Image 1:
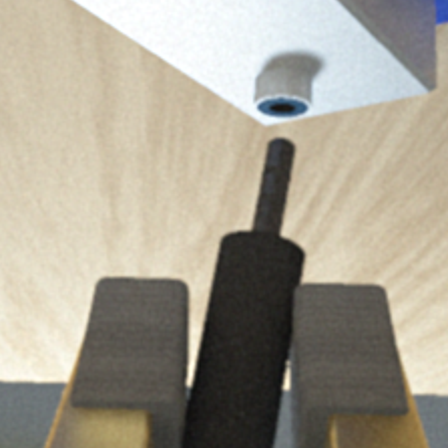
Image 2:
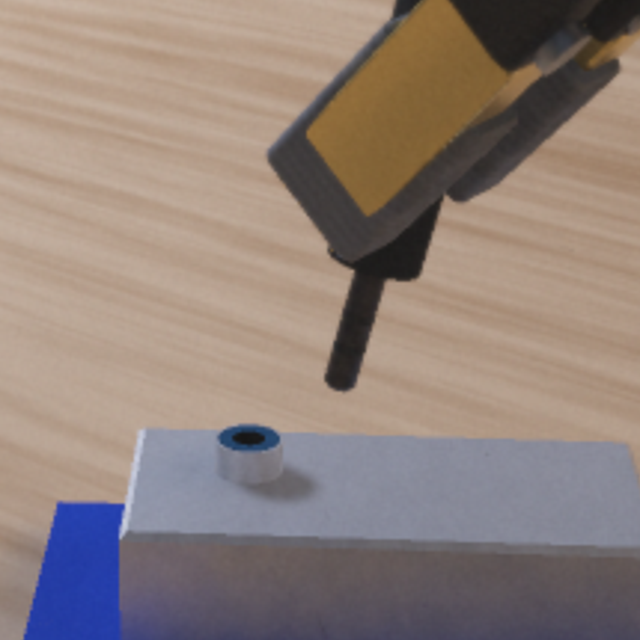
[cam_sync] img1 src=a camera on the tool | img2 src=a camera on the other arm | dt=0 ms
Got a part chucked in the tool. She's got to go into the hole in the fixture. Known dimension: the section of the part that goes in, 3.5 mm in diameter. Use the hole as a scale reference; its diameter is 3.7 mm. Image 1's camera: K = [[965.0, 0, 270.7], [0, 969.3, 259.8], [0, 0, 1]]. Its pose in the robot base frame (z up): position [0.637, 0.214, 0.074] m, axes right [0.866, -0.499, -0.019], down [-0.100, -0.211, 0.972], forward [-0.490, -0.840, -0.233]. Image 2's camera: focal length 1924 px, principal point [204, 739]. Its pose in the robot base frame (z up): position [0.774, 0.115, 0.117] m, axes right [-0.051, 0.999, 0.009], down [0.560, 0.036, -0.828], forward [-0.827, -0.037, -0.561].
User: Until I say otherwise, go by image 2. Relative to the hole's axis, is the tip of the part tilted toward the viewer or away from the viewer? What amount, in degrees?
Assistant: 3 deg toward

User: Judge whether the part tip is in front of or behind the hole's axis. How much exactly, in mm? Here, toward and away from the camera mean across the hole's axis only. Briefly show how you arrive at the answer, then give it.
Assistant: Image 2: tip at [338, 386], hole at [249, 438]
Image 1: tip at [282, 142], hole at [282, 107]
Let g be the gap along the axis, d the offset away from image 2's camera, and s the offset to the right in image 2
s ≈ 9.5 mm
In image 2 it looks 5.6 mm out along the axis: 0.9 g + 0.43 d - 0.01 s = 5.6
In image 1 it looks 0.1 mm across the axis (right is positive): -0.87 d - 0.49 s = 0.1
Solving: g = 8.9 mm, d = -5.5 mm
Answer: 5.5 mm in front

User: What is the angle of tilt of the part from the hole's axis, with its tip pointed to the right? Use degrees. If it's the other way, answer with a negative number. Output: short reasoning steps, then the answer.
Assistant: Tip at [338, 386]
10 mm back along its center line: [363, 298]
If it were straight, that would be at [342, 297]
The difference has a component of 20.9 px to the right
At about 9.68 px/mm, that's 20.9 / 9.68 = 2.2 mm
Its back end leans asin(2.2 / 10) = 13° that way, so its tip points to the left
Answer: -13
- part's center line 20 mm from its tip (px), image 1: [253, 298]
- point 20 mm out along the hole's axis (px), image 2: [253, 265]
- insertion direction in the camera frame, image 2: [-0.01, 0.83, 0.56]
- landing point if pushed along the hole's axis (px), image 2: [334, 462]
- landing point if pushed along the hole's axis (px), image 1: [283, 72]
